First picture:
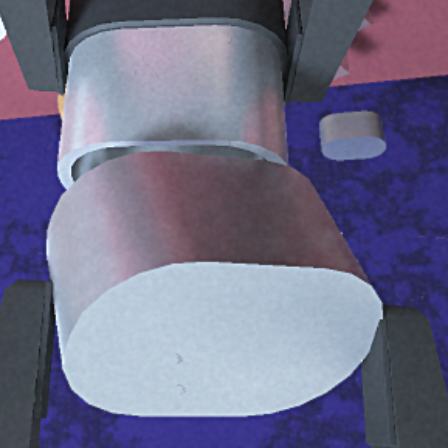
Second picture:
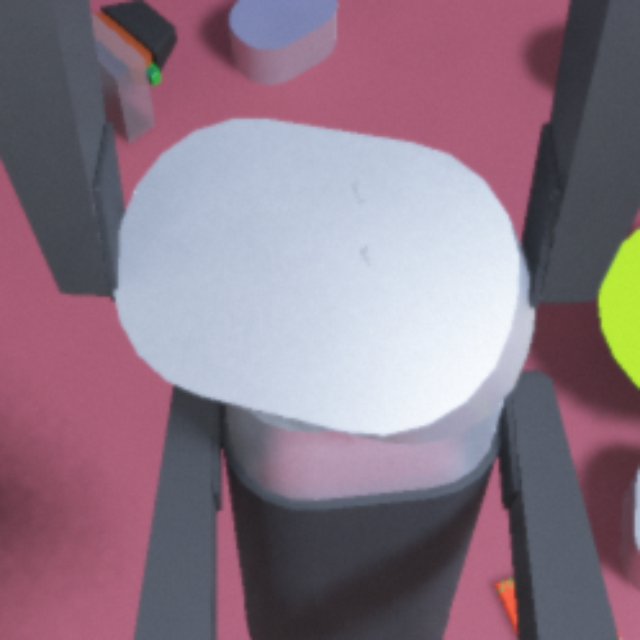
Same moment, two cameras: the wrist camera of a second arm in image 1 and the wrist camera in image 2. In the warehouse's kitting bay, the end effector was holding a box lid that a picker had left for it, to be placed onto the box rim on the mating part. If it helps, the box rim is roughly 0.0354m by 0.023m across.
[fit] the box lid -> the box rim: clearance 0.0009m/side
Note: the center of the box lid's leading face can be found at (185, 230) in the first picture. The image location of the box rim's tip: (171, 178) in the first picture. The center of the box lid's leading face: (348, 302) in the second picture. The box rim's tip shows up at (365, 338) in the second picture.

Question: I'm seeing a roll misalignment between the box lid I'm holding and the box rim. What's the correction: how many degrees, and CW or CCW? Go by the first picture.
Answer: 23.9° CCW

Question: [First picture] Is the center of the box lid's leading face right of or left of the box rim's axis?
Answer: right

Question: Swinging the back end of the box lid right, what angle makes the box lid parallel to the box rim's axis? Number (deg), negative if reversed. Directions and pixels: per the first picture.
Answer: -14.8

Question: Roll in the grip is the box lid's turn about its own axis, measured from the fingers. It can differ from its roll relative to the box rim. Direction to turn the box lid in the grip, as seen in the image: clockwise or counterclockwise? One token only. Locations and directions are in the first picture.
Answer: counterclockwise

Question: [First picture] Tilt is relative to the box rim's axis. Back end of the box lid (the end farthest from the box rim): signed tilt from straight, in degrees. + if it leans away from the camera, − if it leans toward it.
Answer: -20.9°
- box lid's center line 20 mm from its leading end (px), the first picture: (225, 343)
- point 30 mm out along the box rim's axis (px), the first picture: (166, 381)
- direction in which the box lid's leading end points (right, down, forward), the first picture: [-0.15, -0.55, 0.82]
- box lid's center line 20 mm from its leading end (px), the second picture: (306, 271)
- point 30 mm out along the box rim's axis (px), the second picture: (376, 192)
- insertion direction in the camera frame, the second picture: [0.08, 0.52, 0.85]
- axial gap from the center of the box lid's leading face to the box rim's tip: 9 mm
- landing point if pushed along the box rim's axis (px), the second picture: (346, 338)
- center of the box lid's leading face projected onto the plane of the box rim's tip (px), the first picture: (186, 178)

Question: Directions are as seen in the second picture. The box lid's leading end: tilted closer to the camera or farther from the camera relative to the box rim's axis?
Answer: farther

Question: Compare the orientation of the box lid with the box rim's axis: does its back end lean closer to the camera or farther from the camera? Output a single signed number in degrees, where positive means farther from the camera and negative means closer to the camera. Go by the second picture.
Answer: -22.4
